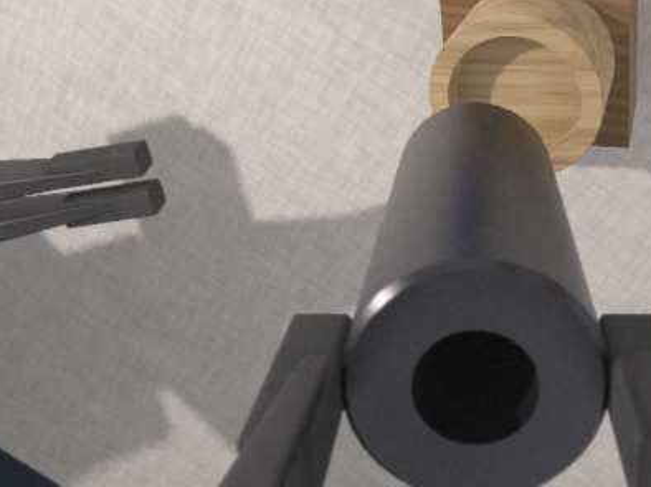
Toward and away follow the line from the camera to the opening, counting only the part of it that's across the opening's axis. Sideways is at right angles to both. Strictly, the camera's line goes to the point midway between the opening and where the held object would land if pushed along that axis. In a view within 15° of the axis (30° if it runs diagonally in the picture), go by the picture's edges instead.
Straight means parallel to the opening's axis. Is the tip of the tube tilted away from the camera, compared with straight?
Yes
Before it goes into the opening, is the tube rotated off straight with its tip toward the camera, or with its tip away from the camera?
It's rotated with its tip away from the camera.
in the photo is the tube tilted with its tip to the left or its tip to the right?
left
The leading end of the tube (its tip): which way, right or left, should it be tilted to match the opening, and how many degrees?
Right, 8°
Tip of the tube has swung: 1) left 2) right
1
